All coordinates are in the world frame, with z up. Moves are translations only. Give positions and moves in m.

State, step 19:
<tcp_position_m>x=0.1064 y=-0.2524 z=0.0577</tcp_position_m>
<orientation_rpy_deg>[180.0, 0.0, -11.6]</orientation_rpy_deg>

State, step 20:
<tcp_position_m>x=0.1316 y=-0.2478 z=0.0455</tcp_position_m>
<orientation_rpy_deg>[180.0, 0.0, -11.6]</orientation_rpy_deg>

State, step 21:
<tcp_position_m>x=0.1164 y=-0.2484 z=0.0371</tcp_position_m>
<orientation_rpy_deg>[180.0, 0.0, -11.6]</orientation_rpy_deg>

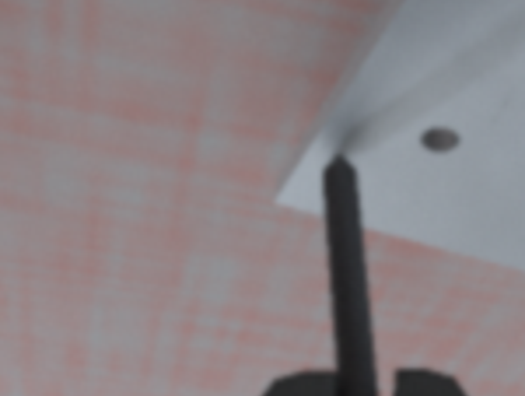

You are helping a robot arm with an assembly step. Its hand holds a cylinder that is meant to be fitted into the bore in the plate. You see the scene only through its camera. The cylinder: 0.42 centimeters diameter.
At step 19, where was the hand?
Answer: x=0.1064 y=-0.2524 z=0.0577

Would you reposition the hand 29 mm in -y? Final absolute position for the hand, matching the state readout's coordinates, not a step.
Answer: x=0.1164 y=-0.2774 z=0.0371

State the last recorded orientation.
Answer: [180.0, 0.0, -11.6]
